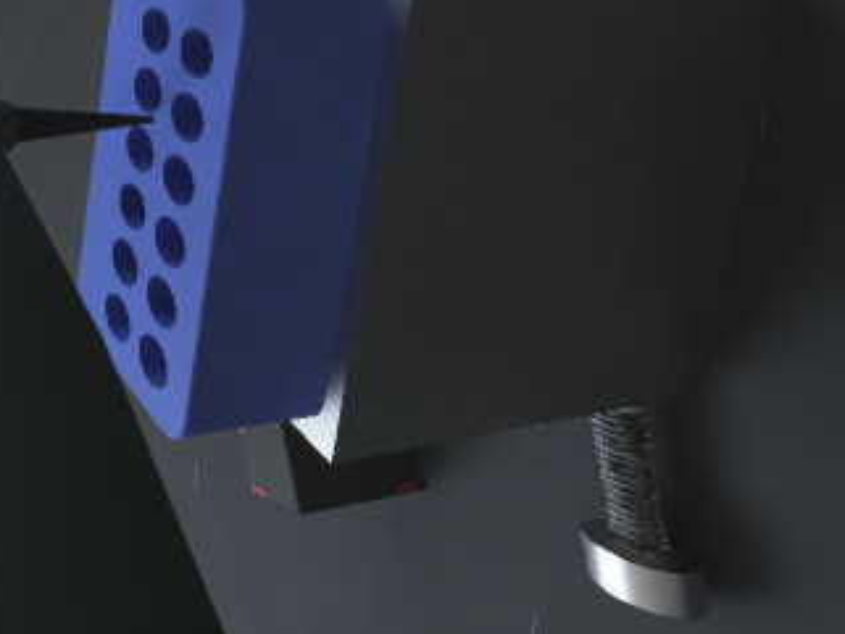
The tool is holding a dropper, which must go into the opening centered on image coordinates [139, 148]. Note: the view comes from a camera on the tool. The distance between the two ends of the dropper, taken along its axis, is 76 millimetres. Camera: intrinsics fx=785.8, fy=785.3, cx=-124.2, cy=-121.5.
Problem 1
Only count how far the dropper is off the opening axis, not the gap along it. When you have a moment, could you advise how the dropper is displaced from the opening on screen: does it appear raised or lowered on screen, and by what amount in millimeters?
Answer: Raised, 6.3 mm

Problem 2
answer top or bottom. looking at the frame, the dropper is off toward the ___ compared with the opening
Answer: top

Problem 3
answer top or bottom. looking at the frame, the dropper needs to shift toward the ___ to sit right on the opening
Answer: bottom

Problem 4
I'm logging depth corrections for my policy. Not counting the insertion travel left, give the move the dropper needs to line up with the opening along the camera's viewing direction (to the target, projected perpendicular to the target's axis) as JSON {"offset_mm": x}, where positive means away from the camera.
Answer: {"offset_mm": 9.4}

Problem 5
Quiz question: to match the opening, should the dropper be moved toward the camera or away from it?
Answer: Away from it
